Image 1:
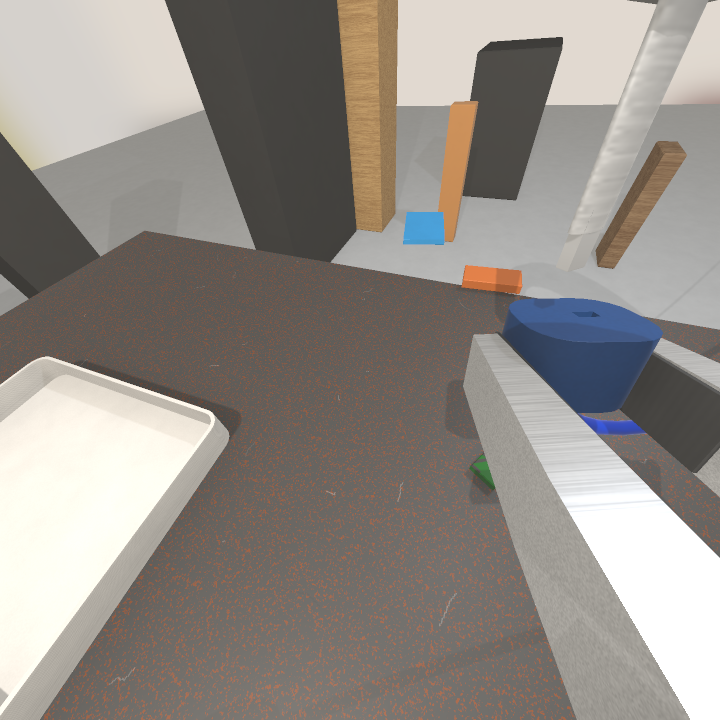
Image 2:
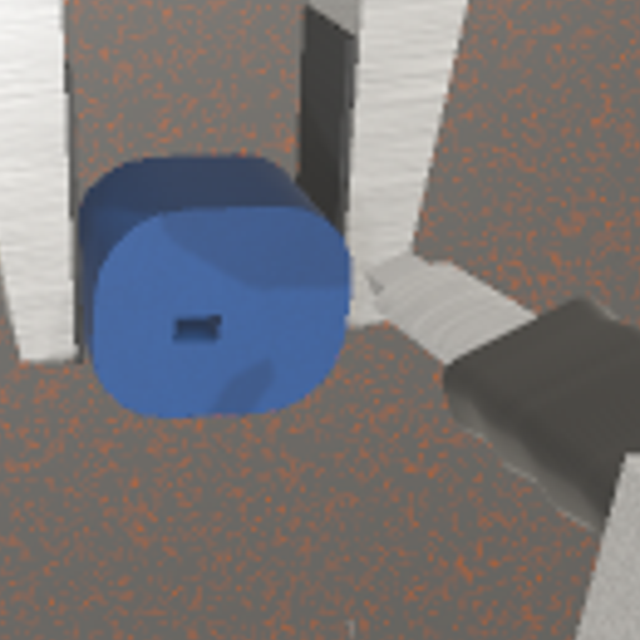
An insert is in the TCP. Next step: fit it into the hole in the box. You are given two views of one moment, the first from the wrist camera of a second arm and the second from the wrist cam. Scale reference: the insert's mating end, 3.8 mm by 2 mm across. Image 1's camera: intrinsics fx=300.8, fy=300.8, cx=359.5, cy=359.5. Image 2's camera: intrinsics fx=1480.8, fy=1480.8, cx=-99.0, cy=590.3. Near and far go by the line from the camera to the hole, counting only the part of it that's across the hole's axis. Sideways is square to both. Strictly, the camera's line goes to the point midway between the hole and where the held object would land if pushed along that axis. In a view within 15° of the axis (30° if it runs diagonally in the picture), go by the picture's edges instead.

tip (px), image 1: (569, 267)
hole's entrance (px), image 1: (586, 314)
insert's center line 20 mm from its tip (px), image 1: (643, 95)
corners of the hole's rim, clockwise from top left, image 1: (571, 311), (593, 311), (601, 316), (578, 316)
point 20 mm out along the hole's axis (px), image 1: (630, 203)
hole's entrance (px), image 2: (196, 329)
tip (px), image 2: (389, 271)
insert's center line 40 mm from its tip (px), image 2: (619, 427)
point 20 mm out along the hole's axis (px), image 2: (249, 424)
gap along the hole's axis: 12.2 mm
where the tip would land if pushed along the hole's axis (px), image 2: (345, 222)
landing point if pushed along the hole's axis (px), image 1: (546, 337)

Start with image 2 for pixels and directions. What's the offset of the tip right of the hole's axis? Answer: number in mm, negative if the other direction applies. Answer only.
12.6

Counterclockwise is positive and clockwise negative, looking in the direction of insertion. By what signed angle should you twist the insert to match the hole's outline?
-26°

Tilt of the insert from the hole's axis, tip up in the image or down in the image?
down

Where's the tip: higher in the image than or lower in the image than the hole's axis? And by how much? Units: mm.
higher, 10.1 mm

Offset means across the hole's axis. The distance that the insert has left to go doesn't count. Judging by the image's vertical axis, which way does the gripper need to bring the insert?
Down

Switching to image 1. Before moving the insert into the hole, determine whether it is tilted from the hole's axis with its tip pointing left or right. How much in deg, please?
left, 4°

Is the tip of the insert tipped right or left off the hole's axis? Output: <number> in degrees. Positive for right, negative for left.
-4

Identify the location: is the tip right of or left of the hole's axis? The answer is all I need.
left
